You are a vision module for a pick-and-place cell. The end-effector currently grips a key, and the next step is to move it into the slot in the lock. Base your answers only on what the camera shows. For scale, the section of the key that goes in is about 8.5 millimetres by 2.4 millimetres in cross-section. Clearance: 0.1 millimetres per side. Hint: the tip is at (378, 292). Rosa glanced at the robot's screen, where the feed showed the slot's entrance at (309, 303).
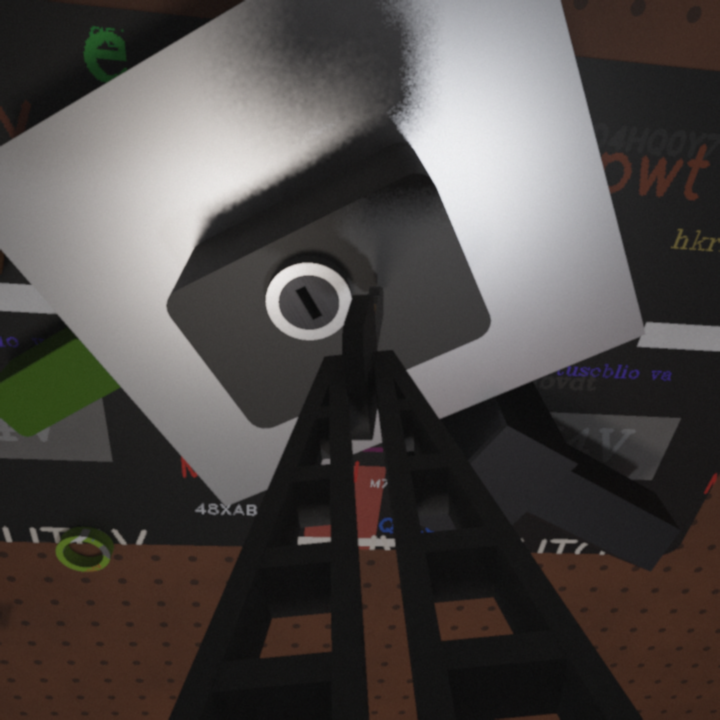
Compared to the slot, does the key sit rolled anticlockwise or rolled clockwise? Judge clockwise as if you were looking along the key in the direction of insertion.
clockwise
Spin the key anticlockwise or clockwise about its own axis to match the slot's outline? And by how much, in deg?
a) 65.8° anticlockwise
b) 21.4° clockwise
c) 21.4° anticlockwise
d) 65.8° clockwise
c
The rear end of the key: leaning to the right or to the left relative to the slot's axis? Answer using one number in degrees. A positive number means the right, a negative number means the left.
-8.5
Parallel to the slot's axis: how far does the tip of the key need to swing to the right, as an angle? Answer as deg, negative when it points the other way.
-8.5
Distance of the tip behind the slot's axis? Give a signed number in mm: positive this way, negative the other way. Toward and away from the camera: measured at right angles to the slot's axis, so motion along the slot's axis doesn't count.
-1.7
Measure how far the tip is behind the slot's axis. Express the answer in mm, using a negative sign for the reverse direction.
-1.7
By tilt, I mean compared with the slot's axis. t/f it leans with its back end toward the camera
true
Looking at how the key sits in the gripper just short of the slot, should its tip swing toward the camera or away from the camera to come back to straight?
Its tip should swing 6.0° toward the camera.
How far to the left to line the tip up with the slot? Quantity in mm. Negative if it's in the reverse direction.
16.4
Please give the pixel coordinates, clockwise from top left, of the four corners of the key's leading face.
(372, 287), (382, 287), (383, 297), (373, 297)
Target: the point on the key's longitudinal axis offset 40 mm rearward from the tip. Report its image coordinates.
(361, 370)
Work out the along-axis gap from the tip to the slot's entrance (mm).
0.5 mm
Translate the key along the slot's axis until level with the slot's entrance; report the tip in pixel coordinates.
(378, 291)
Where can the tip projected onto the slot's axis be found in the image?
(309, 304)
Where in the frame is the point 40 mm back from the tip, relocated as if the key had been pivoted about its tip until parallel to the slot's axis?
(396, 389)
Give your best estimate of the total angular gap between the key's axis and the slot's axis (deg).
10.4°
